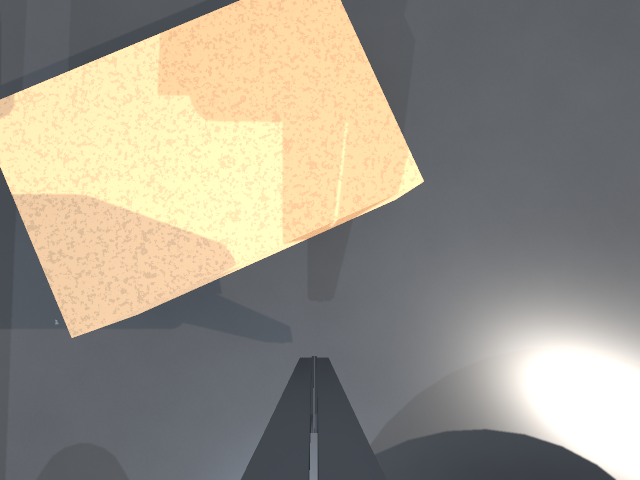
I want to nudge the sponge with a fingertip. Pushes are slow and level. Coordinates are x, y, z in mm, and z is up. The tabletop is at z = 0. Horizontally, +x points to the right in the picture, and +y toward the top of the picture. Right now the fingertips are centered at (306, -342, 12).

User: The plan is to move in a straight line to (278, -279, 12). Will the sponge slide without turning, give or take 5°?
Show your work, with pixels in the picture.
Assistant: The push goes from (314, 363) to (233, 180).
In the picture, it goes mostly up.
The center of mass is at (219, 161). Projected to the push's height, it's at (222, 164).
The push's line passes through the center of mass.
Pushing up, through the center of mass, slides it with almost no turn.
Answer: Yes.

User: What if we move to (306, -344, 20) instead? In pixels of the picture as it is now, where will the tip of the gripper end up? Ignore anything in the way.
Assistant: (314, 380)
